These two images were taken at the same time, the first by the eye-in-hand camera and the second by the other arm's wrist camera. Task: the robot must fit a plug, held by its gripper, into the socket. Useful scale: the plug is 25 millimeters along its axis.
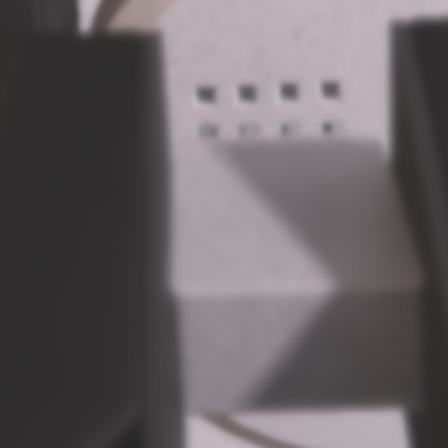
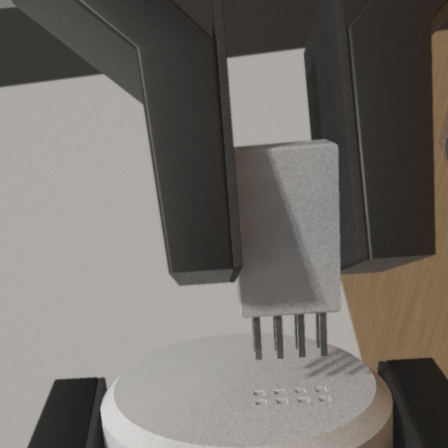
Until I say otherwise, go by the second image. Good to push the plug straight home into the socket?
Yes. It's lined up and straight, so slide it straight in.
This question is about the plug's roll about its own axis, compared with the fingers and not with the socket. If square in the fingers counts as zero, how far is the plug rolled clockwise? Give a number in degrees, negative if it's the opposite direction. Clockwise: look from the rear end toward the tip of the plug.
0
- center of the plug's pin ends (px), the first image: [272, 148]
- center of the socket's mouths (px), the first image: [268, 114]
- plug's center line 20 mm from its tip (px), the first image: [293, 302]
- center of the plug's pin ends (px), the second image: [289, 352]
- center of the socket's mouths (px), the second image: [291, 395]
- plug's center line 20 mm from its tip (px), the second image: [282, 187]
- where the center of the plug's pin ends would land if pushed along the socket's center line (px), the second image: [291, 395]
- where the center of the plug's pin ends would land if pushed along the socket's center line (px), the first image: [268, 114]
